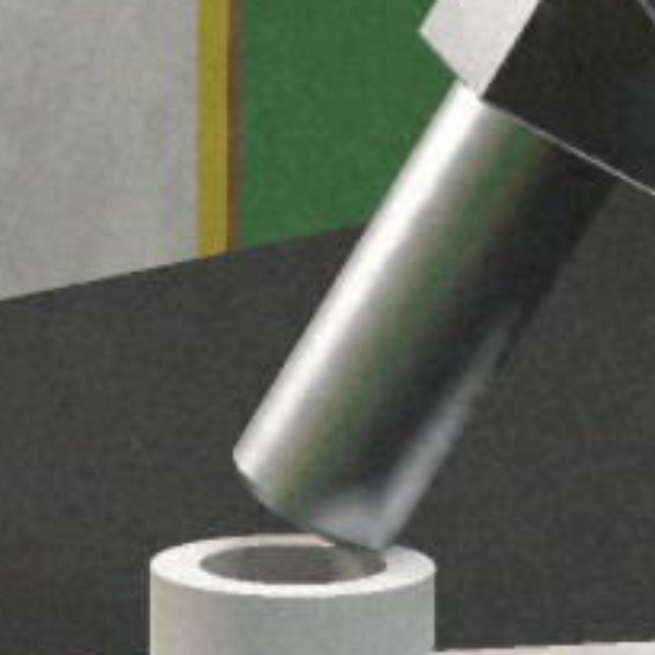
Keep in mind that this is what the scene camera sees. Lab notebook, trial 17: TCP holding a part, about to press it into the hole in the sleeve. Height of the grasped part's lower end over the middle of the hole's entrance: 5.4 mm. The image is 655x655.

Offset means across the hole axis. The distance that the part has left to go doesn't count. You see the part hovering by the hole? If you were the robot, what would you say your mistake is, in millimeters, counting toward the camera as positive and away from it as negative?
-9.5 mm
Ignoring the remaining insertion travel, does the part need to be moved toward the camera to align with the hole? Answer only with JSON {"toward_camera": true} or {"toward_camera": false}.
{"toward_camera": true}
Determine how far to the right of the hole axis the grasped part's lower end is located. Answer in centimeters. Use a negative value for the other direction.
0.16
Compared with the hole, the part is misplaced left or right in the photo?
Right
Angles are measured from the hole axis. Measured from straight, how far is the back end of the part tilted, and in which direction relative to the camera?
4°, toward the camera
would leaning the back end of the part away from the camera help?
yes
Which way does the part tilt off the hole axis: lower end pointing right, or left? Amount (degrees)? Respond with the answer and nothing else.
left, 30°
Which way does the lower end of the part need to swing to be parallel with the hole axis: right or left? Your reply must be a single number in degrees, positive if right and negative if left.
30
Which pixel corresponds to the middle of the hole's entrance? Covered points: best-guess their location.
(292, 564)
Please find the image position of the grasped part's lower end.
(305, 509)
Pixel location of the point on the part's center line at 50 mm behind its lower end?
(502, 187)
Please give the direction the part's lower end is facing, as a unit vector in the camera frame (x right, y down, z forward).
[-0.48, 0.82, 0.32]
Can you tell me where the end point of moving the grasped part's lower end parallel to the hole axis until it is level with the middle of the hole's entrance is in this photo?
(304, 549)
